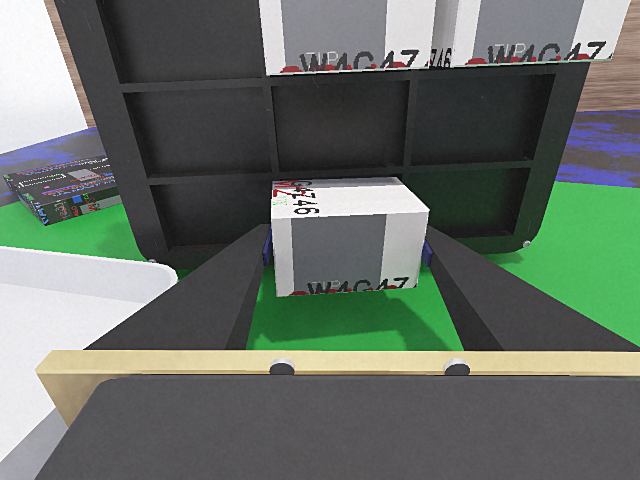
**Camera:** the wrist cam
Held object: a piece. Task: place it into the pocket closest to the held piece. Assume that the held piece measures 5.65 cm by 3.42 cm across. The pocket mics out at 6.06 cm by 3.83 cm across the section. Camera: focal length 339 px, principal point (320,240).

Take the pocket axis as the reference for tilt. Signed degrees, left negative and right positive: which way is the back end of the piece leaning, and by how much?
+4°
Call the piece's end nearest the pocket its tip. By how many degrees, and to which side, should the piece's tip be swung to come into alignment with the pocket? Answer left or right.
4 degrees, right
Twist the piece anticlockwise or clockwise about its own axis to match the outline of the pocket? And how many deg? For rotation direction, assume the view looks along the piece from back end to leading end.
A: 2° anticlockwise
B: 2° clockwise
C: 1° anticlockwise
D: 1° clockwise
A
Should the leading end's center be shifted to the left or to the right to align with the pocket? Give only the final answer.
right
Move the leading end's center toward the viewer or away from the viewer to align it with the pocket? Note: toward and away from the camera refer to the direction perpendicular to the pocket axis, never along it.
away
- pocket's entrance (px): (341,211)
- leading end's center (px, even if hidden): (334,213)
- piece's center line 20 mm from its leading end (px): (341,231)
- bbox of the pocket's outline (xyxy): [279, 173, 402, 246]
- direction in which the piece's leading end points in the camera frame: [-0.11, -0.46, 0.88]
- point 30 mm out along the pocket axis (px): (347,239)
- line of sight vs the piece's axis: 25°
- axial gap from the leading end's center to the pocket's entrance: 13 mm
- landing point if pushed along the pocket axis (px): (332,203)
